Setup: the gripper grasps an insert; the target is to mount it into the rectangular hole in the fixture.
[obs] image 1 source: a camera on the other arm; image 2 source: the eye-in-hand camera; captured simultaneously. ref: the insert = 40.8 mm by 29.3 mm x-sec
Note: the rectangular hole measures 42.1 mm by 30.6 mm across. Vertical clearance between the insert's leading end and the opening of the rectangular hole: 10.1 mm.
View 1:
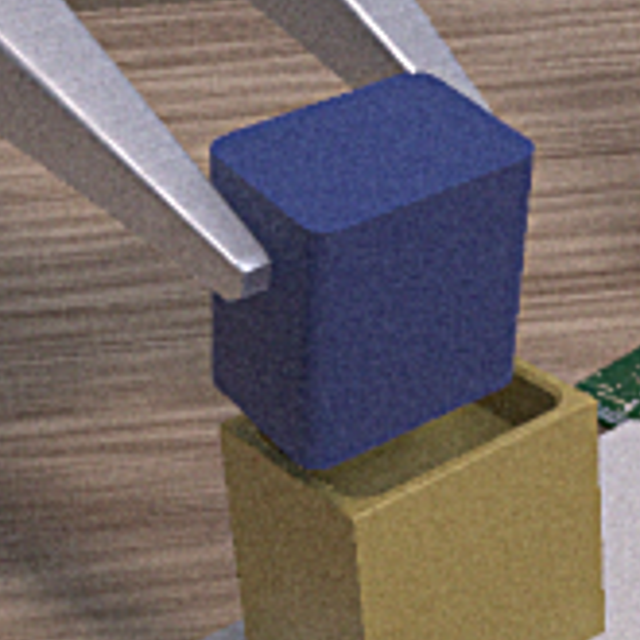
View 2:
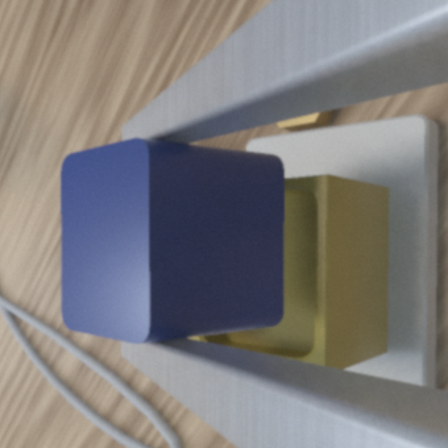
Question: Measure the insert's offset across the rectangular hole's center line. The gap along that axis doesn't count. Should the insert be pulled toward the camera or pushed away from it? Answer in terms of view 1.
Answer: pushed
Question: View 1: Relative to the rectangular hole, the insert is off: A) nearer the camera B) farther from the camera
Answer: A
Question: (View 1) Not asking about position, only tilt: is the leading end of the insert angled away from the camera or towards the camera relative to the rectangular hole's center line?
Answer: away
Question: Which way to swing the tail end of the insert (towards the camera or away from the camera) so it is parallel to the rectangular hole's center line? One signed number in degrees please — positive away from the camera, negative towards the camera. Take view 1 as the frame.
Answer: 8
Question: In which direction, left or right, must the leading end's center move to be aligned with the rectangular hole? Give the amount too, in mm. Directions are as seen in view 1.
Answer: 6 mm right
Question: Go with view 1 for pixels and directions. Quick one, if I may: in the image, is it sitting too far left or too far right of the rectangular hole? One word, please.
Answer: left
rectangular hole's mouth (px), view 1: [407, 410]
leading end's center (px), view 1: [362, 375]
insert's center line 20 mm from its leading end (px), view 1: [367, 270]
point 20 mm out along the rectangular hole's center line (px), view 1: [398, 300]
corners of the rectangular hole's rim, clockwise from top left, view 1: [244, 422], [449, 330], [569, 397], [357, 501]
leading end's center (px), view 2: [231, 241]
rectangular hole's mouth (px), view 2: [252, 272]
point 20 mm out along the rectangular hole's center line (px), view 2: [212, 275]
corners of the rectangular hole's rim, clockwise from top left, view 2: [200, 196], [314, 188], [312, 361], [199, 345]
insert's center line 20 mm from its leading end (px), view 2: [174, 241]
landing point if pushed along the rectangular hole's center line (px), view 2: [250, 241]
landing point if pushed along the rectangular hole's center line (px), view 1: [368, 430]
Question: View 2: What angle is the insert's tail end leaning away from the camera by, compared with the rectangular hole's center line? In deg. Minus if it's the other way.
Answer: 10
